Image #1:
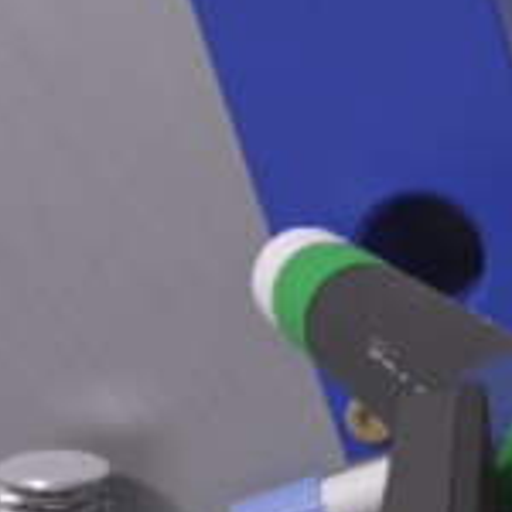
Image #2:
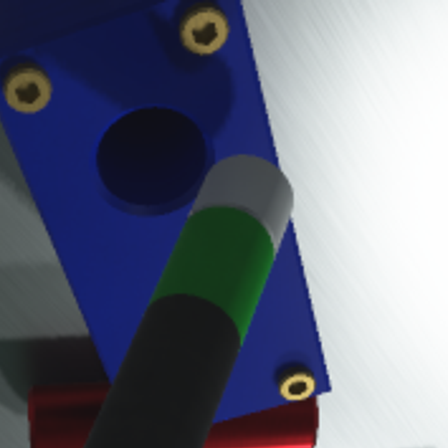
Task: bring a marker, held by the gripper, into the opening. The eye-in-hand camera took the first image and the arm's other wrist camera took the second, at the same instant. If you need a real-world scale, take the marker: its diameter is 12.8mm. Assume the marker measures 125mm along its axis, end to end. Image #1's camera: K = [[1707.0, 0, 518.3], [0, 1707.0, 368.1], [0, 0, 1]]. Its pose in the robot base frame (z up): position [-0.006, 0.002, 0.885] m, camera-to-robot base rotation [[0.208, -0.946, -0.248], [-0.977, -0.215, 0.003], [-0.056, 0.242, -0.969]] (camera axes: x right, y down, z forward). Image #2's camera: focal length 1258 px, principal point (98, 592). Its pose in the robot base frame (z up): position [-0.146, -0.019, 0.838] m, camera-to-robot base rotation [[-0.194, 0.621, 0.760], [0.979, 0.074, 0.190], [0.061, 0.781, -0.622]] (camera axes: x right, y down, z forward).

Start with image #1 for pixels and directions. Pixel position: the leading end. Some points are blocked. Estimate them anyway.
(305, 280)
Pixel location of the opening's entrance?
(420, 261)
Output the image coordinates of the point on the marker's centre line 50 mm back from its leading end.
(415, 359)
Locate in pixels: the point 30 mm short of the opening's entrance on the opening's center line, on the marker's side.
(389, 312)
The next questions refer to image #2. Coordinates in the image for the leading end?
(250, 191)
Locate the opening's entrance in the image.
(152, 162)
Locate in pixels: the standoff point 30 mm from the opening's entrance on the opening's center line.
(172, 295)
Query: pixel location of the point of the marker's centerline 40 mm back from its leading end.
(168, 388)
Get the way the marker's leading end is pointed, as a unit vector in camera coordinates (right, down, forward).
[0.31, -0.77, 0.56]
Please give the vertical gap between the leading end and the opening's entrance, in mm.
9.4 mm
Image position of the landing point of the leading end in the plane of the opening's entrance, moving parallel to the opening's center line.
(241, 153)
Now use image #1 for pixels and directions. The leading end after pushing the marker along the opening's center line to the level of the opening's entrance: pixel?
(318, 266)
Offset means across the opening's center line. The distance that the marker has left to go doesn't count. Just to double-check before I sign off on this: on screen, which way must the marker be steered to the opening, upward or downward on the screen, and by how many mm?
Upward, 0.7 mm
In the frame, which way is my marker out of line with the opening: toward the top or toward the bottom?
bottom
